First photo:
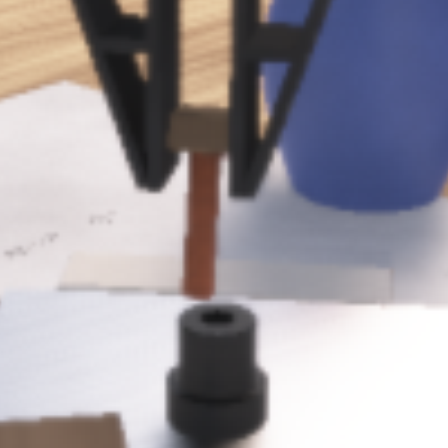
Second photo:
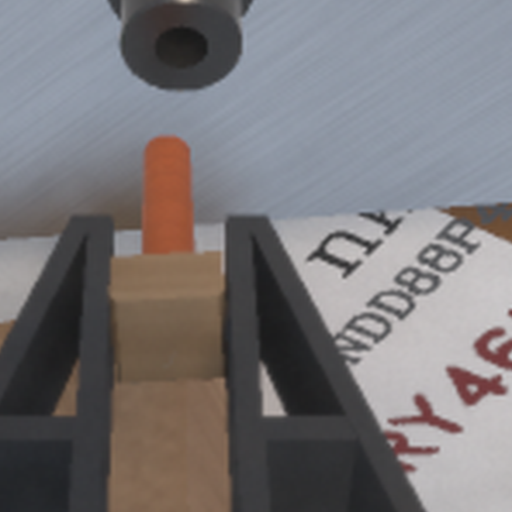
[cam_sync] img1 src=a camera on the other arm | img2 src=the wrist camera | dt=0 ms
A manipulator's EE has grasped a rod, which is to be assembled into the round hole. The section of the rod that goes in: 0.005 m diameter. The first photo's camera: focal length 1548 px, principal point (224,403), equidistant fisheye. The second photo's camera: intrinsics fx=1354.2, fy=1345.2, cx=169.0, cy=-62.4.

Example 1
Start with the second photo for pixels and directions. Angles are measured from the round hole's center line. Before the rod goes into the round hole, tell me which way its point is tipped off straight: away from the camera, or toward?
Away
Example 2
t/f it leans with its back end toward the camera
true
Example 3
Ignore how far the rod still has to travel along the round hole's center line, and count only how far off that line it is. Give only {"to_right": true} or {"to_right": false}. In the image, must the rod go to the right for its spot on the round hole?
{"to_right": true}
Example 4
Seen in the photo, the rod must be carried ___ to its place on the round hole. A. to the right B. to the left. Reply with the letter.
A
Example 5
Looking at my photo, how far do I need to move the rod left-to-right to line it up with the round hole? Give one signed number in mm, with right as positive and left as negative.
+1.6 mm
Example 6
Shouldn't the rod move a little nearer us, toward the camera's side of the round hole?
Yes
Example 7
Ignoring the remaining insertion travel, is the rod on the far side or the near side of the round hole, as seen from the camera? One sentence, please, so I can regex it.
It is on the far side.
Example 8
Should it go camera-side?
Yes.
